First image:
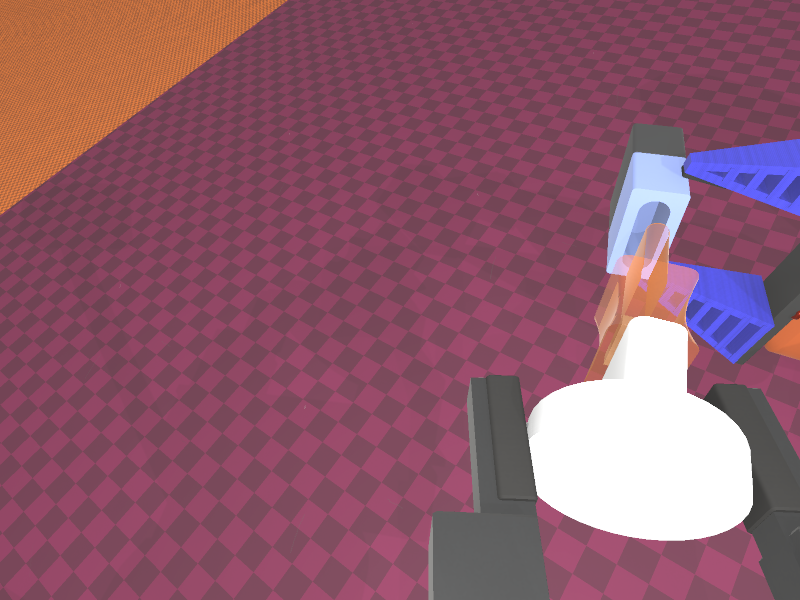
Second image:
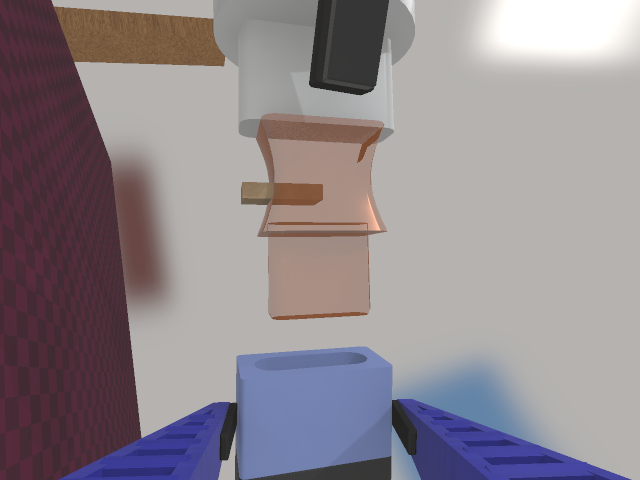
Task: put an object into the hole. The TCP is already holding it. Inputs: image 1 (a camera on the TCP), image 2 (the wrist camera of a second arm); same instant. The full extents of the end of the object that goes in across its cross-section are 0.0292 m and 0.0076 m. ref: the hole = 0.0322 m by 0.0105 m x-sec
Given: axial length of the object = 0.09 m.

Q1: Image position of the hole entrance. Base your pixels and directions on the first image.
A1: (645,237)
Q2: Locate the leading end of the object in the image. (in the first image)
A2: (647,253)
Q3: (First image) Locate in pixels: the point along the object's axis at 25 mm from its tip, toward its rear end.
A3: (642,303)
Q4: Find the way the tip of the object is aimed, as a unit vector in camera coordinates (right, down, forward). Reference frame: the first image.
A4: [0.35, -0.70, 0.63]
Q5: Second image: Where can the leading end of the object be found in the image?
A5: (320,315)
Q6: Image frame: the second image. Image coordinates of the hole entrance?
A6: (312,360)
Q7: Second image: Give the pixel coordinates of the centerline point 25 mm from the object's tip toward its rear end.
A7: (318,227)
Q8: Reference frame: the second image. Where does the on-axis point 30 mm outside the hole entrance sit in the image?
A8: (313,253)
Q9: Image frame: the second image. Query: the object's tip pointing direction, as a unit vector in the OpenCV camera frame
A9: [0.02, 1.00, -0.06]
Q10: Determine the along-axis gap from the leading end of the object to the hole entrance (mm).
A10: 12.4
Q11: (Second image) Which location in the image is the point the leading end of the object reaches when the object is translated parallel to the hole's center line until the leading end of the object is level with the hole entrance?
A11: (320,359)
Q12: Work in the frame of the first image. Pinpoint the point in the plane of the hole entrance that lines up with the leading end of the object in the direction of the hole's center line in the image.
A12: (646,232)
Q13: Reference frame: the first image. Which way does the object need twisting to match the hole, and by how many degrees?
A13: Counterclockwise, 2°
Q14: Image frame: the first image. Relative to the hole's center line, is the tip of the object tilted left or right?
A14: right
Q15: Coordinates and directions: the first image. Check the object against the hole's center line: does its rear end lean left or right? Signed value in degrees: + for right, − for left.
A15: -4
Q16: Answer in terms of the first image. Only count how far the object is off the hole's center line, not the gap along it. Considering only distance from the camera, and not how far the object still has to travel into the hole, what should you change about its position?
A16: Move it farther from the camera
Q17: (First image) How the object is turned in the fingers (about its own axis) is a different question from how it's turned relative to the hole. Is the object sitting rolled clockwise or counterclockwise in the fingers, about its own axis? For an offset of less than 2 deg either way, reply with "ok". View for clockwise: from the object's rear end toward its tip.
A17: ok
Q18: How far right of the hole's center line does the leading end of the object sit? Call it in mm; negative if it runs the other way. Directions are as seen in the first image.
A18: 0.5
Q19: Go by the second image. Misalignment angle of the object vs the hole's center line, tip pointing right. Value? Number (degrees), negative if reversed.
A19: 2
